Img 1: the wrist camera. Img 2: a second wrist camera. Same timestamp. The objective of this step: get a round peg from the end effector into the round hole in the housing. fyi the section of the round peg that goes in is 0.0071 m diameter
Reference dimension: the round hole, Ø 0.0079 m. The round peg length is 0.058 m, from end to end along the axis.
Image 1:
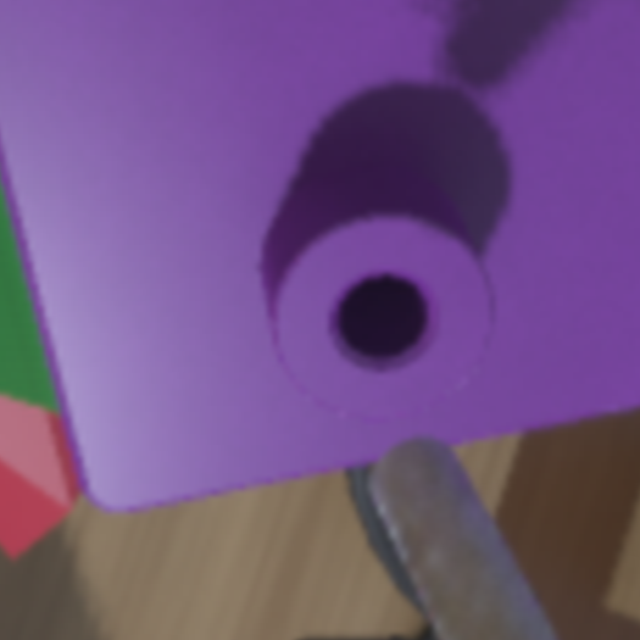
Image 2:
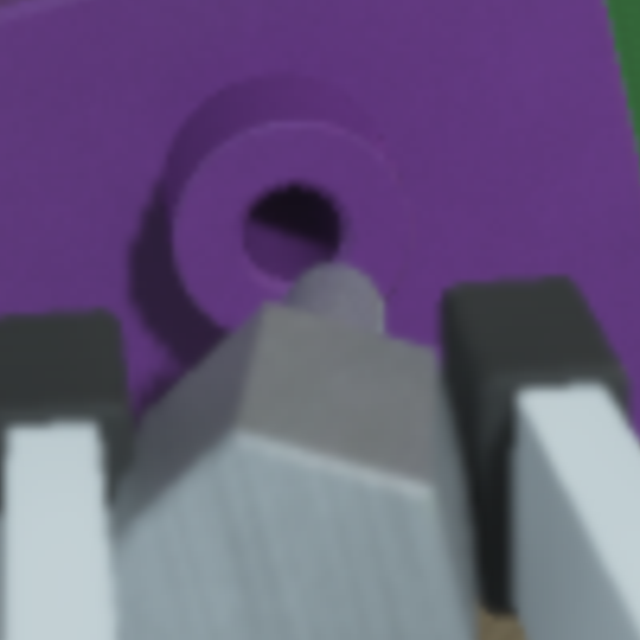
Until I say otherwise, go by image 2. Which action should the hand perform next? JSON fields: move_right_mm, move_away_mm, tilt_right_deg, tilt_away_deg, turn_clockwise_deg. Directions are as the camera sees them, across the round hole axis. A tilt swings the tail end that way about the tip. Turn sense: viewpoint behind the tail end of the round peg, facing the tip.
{"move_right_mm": -1.3, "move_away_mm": 2.3, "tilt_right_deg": 7, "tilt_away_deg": 9, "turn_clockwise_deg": 0}
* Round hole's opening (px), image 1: (384, 320)
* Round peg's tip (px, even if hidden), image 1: (411, 469)
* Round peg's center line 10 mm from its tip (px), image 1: (450, 546)
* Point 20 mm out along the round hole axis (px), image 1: (418, 428)
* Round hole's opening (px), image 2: (293, 237)
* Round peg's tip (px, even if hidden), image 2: (334, 309)
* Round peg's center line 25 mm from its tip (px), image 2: (316, 418)
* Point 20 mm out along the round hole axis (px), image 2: (322, 333)
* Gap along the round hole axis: 0.0218 m
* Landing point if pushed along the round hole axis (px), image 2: (300, 206)
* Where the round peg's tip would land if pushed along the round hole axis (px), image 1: (375, 347)

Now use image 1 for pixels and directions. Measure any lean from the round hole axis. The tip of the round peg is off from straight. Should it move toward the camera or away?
away
